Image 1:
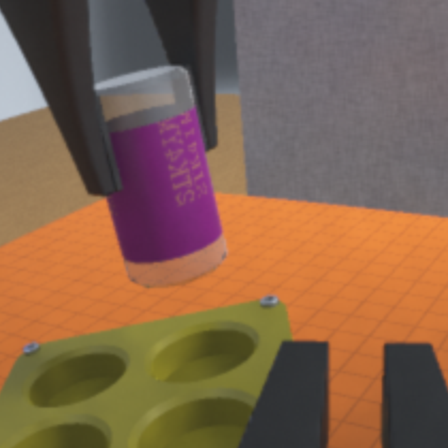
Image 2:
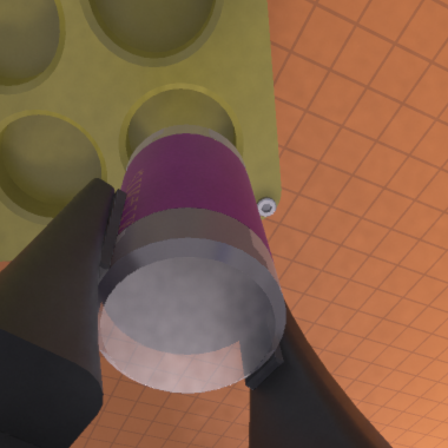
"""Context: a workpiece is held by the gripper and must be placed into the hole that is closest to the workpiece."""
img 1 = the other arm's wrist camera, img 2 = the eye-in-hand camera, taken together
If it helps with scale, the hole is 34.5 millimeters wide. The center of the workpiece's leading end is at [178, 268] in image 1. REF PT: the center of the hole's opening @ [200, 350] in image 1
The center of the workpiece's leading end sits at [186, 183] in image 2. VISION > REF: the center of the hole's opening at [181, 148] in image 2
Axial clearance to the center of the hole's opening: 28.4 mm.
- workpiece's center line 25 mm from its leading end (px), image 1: [159, 191]
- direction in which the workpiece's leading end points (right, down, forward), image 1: [0.16, 0.89, 0.43]
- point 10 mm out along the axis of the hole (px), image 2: [181, 159]
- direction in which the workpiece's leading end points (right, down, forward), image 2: [-0.01, -0.54, 0.84]
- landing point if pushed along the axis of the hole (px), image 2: [185, 146]
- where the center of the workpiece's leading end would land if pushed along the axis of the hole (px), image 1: [200, 348]
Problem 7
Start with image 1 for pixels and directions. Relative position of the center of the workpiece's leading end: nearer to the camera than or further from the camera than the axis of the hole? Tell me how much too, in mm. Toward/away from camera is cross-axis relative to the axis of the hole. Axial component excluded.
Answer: 1.5 mm further
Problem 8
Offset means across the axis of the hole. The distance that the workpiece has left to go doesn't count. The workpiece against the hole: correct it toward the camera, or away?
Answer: toward the camera
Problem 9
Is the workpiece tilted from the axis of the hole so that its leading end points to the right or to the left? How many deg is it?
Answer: 0°
